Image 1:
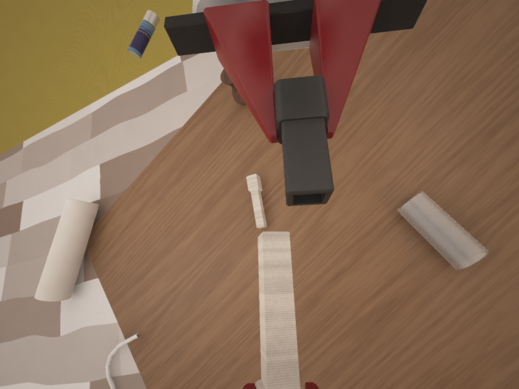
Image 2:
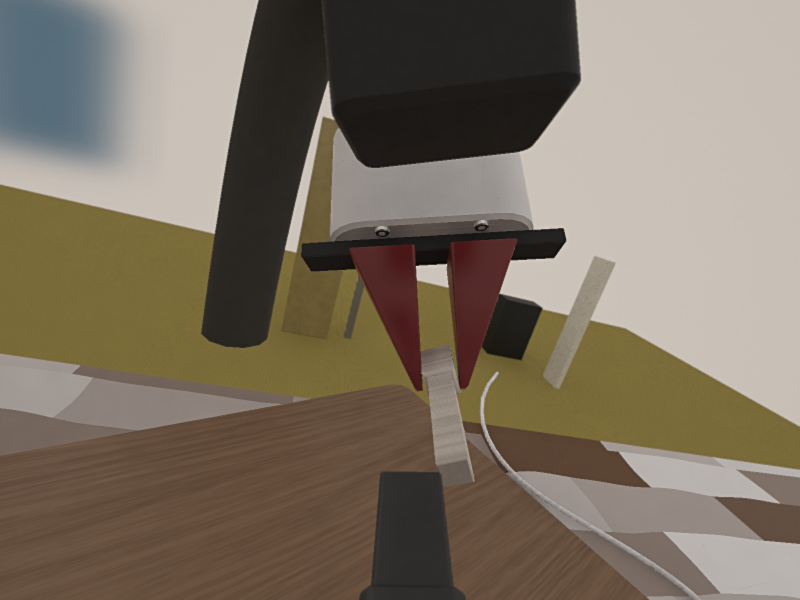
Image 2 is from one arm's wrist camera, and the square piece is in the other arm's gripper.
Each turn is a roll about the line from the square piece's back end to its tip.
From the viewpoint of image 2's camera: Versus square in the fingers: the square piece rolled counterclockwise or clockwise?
counterclockwise

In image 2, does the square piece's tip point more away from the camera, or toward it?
toward

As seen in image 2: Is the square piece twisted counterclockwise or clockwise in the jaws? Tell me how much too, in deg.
12° counterclockwise

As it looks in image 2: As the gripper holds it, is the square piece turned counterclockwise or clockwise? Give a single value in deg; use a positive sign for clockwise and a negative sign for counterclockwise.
-12

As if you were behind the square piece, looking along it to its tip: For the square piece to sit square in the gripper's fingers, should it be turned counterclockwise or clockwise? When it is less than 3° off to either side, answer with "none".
counterclockwise
